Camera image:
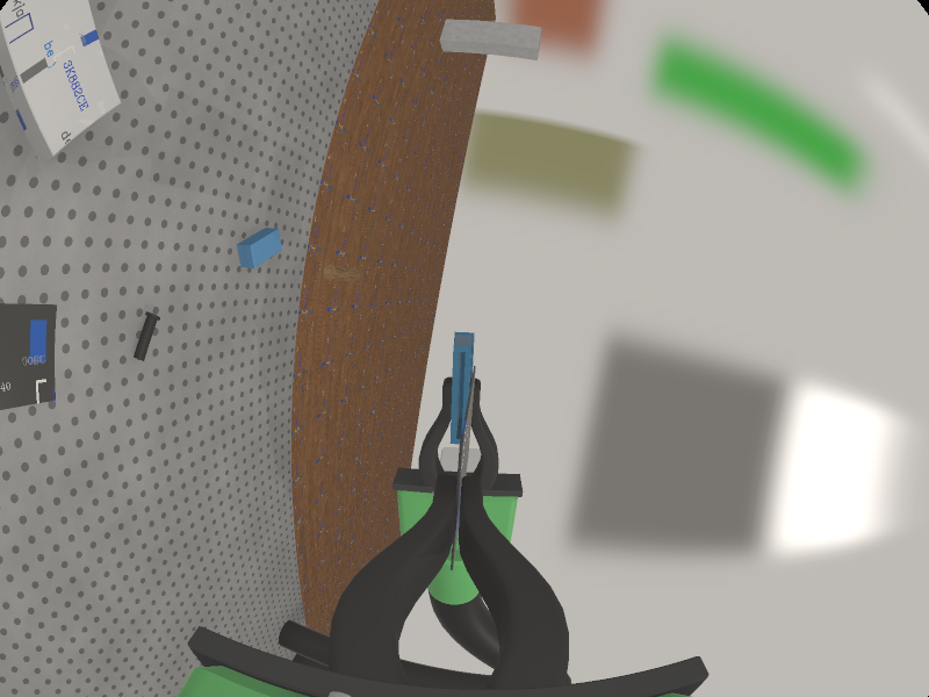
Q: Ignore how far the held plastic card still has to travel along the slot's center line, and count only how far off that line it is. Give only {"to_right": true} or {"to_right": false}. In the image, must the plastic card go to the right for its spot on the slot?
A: {"to_right": false}
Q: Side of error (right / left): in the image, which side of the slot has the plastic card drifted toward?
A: Right
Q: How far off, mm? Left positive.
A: -7 mm
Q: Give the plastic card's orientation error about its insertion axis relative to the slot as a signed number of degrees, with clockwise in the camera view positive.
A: 2°
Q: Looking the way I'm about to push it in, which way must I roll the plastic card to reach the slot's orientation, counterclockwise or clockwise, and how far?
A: Counterclockwise, 2°.
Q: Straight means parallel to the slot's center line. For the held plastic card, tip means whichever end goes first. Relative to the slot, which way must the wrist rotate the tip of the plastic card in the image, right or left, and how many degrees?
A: Left, 2 degrees
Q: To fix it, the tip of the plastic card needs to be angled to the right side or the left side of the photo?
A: It needs to be angled to the left side.
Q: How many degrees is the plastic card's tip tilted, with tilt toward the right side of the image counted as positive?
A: 2°
